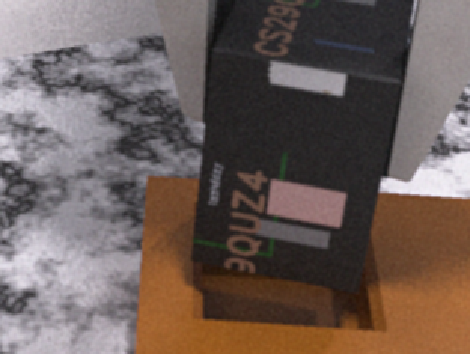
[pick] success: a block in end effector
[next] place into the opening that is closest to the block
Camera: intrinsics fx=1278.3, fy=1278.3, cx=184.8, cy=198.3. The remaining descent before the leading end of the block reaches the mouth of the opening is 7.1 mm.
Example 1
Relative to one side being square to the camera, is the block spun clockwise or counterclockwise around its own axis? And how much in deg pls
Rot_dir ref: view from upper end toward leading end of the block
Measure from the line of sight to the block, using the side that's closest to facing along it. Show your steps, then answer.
Across its leading end, its midline runs from (210, 214) to (363, 244)
Square to the camera, that would run from (209, 217) to (363, 241)
So it's rolled about 3° clockwise
Answer: 3° clockwise

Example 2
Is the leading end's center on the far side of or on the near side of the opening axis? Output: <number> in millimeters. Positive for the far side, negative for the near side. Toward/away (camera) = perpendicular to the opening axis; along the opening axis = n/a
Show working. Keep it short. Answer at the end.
Leading end at (286, 229), opening at (285, 263)
Gap along the axis ≈ 7.1 mm
Pushed straight in, it lands at (281, 257)
Its miss has a component of 5.2 px to the far side
Scale that way ≈ 3.13 px/mm
Offset = 5.2 / 3.13 = 1.7 mm
Answer: +1.7

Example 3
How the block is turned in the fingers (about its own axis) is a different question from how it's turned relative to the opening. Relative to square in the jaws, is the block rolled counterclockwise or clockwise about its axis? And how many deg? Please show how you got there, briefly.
Across its leading end, its midline runs from (210, 214) to (363, 244)
Square in the fingers, that would run from (214, 206) to (360, 253)
So it's rolled about 11° counterclockwise
Answer: 11° counterclockwise

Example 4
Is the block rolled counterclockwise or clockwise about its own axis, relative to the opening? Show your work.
Across its leading end, its midline runs from (210, 214) to (363, 244)
Matched to the opening, that would run from (208, 224) to (363, 234)
So it's rolled about 12° clockwise
Answer: clockwise

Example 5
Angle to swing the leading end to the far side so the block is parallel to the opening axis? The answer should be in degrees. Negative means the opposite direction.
0

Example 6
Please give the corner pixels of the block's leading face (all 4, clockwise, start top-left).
(224, 172), (371, 200), (354, 293), (193, 261)

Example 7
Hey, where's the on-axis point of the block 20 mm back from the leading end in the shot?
(299, 144)

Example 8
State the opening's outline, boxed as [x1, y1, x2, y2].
[203, 208, 375, 324]

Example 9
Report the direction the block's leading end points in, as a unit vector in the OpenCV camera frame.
[-0.08, 0.80, 0.59]

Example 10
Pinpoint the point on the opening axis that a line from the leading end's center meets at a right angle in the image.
(289, 235)

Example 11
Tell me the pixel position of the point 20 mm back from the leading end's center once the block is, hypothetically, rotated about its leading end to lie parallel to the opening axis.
(299, 144)
